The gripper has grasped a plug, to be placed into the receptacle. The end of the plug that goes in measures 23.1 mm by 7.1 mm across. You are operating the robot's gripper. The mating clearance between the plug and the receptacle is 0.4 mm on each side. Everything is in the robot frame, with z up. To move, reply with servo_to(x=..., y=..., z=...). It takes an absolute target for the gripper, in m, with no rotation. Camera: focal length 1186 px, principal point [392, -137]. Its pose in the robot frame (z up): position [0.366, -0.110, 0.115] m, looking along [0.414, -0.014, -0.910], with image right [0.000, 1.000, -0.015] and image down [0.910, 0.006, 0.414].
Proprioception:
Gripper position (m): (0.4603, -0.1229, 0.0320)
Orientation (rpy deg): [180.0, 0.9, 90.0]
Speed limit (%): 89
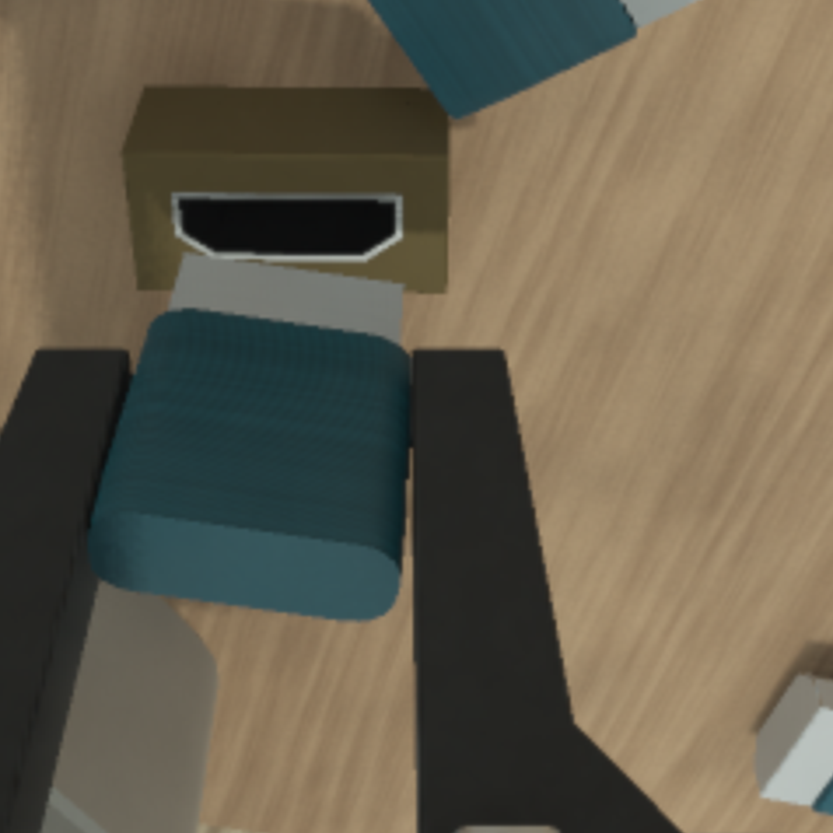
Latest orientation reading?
[180.0, 0.9, 90.0]

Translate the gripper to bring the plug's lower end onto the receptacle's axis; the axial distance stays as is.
servo_to(x=0.4582, y=-0.1238, z=0.0320)

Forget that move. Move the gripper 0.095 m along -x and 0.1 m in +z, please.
servo_to(x=0.3653, y=-0.1229, z=0.1320)
